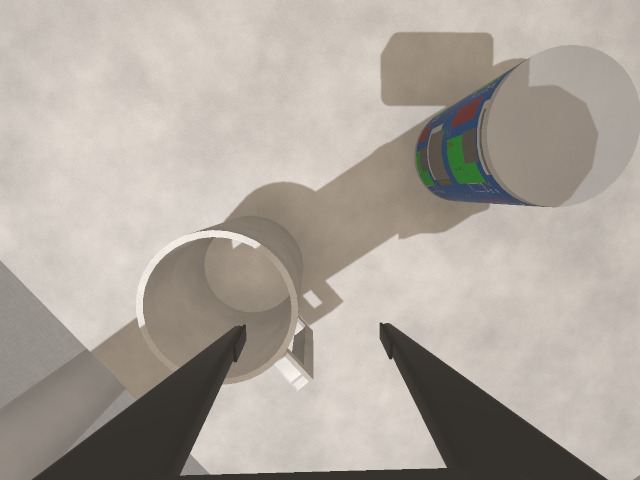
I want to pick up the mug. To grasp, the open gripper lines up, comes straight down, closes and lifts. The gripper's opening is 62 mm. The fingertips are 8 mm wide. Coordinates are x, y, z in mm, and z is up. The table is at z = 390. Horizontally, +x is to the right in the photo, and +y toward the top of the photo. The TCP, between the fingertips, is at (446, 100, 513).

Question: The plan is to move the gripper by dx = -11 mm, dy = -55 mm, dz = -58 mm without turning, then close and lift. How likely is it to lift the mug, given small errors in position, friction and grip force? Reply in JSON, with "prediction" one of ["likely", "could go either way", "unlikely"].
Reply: {"prediction": "unlikely"}
